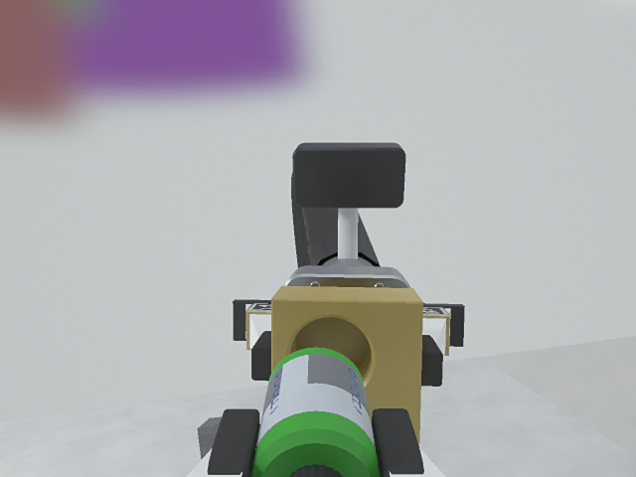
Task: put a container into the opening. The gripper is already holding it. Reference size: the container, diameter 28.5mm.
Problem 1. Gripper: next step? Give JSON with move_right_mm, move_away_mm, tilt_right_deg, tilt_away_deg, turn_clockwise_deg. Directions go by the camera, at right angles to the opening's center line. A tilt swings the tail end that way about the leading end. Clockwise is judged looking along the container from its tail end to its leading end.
{"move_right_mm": 3.4, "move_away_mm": 1.6, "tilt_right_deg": -5, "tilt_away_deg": -9, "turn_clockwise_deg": 0}
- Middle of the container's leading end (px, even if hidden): [315, 387]
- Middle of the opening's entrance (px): [330, 358]
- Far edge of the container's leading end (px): [310, 422]
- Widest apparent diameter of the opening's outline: 83 px
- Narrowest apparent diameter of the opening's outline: 80 px
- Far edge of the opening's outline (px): [324, 397]
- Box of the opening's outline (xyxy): [290, 318, 371, 398]
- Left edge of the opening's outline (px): [290, 351]
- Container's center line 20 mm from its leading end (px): [315, 430]
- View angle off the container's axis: 32°
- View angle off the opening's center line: 19°
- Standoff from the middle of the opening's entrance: 32.1 mm
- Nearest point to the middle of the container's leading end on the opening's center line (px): [326, 394]
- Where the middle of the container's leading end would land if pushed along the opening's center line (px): [322, 352]
